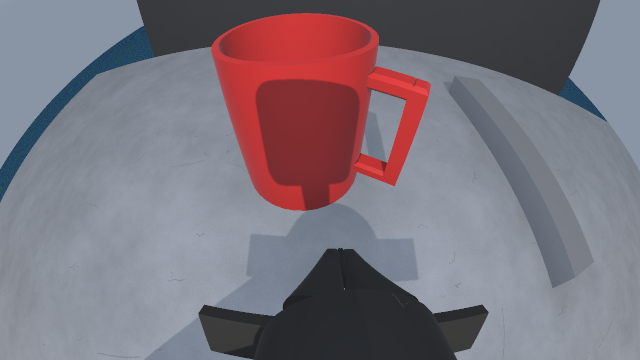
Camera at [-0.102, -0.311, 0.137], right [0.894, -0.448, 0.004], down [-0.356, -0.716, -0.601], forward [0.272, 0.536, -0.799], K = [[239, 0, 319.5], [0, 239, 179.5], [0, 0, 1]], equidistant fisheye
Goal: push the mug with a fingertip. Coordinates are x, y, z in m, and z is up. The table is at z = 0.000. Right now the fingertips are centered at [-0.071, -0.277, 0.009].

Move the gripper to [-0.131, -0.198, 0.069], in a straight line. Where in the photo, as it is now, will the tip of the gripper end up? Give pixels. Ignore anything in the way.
[172, 123]

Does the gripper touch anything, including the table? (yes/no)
no
